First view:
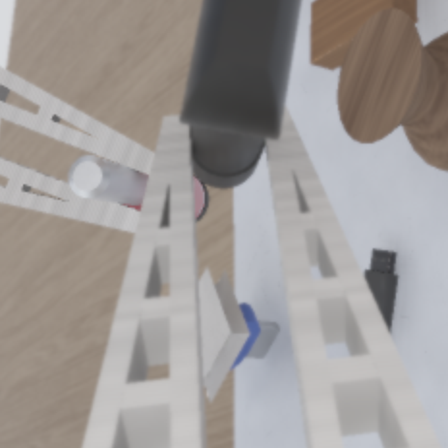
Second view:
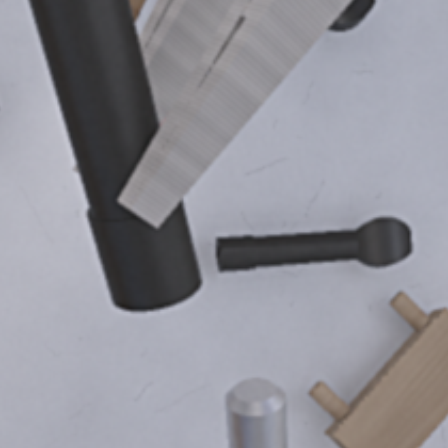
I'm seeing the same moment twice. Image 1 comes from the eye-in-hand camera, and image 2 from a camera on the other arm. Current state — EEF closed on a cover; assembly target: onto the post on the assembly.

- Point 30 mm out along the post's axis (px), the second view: (242, 167)
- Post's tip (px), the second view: (255, 389)
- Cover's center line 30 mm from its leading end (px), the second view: (100, 78)
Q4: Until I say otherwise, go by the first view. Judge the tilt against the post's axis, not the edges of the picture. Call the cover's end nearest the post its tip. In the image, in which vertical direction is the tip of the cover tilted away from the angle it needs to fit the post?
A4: Down
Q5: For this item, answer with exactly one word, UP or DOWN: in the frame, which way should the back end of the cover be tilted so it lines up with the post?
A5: DOWN
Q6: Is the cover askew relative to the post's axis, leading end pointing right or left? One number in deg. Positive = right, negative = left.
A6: -9
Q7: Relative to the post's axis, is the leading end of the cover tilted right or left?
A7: Left
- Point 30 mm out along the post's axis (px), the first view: (37, 163)
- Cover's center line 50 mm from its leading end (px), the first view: (237, 82)
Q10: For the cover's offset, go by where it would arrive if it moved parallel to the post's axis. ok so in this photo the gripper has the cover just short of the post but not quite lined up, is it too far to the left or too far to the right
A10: too far to the right
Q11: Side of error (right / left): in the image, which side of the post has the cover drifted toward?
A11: Right
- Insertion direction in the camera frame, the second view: [0.00, 0.80, 0.60]
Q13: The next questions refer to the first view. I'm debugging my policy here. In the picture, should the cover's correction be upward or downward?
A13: Downward
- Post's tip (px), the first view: (87, 176)
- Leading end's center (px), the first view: (223, 152)
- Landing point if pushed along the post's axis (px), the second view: (159, 305)
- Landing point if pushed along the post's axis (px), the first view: (225, 153)
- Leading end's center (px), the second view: (157, 292)
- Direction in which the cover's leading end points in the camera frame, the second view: [0.15, 0.84, 0.52]
